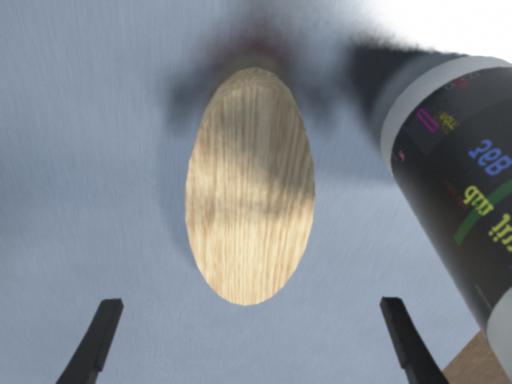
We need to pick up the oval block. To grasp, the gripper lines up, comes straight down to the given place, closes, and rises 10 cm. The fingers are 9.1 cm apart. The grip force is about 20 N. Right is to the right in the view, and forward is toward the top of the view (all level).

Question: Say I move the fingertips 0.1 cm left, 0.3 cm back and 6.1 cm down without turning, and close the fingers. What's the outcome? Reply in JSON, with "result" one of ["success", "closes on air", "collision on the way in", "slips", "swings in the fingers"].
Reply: {"result": "success"}

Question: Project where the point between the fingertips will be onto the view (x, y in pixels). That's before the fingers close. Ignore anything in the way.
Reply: (249, 199)

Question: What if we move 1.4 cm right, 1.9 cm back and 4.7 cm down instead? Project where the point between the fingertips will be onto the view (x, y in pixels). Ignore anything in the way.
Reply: (280, 243)

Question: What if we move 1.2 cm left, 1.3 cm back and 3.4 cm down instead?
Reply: (224, 256)
